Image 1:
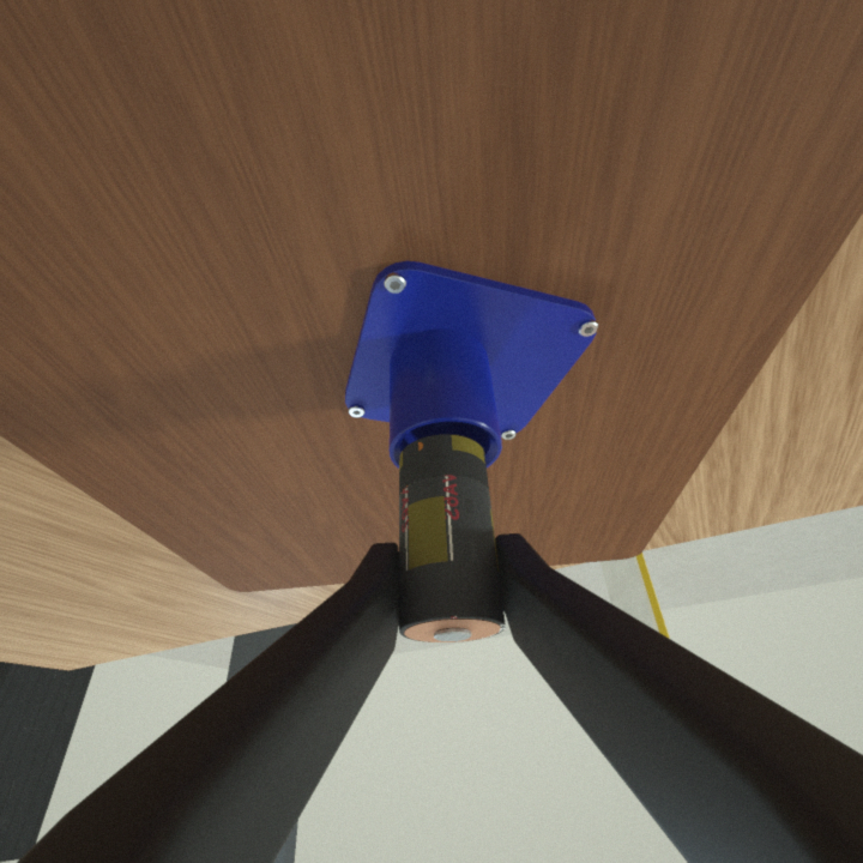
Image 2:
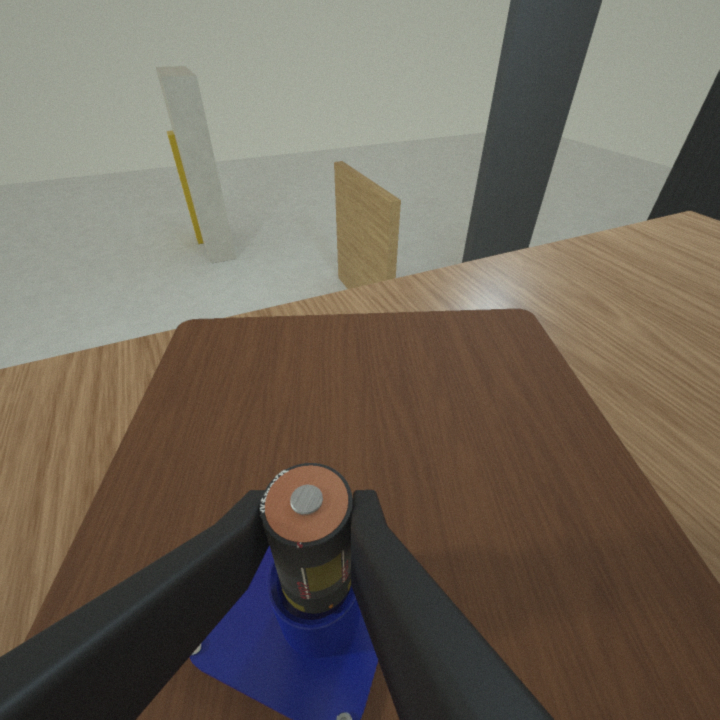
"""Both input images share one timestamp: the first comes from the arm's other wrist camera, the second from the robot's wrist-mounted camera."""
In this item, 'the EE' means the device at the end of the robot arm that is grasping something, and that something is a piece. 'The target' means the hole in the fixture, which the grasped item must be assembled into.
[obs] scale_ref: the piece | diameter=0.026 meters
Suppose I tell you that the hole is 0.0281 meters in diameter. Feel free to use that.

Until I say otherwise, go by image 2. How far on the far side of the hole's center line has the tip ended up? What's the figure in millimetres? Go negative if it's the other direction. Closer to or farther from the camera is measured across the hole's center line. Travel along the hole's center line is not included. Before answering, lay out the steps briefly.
Image 2: tip at (317, 573), hole at (314, 574)
Image 1: tip at (442, 458), hole at (445, 452)
Let g be the gap along the axis, d the offset away from image 2's camera, and s the offset to the right in image 2
s ≈ 1.1 mm
In image 2 it looks 0.1 mm out along the axis: 0.36 g + 0.93 d - 0.01 s = 0.1
In image 1 it looks 1.5 mm out along the axis: 0.84 g + 0.53 d + 0.14 s = 1.5
Solving: g = 2.0 mm, d = -0.7 mm
=> -0.7
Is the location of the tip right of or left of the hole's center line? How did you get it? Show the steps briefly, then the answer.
Tip at (317, 573), hole at (314, 574)
Gap along the axis ≈ 2.0 mm
Pushed straight in, it lands at (317, 575)
Its miss has a component of 3.0 px right
Scale that way ≈ 2.78 px/mm
Offset = 3.0 / 2.78 = 1.1 mm
=> Right
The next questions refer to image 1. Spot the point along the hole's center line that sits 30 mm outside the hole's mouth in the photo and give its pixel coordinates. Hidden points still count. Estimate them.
(452, 545)
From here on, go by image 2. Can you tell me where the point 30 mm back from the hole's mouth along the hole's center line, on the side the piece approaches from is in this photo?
(307, 536)
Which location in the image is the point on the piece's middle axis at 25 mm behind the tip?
(312, 541)
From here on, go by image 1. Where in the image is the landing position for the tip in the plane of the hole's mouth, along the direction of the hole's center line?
(441, 452)
